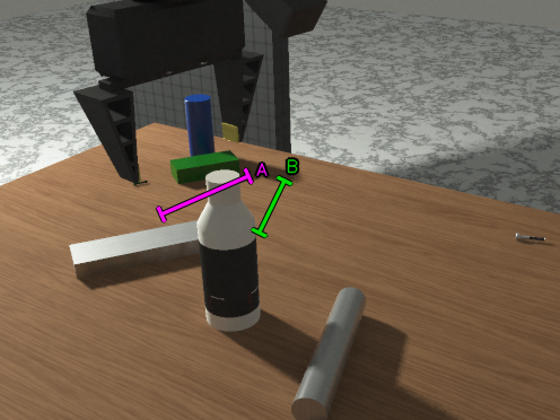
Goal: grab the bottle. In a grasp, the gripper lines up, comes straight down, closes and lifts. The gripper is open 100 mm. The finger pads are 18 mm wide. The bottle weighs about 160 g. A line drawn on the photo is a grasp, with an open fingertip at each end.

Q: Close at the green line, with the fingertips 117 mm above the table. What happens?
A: The fingers miss it, and close on air.
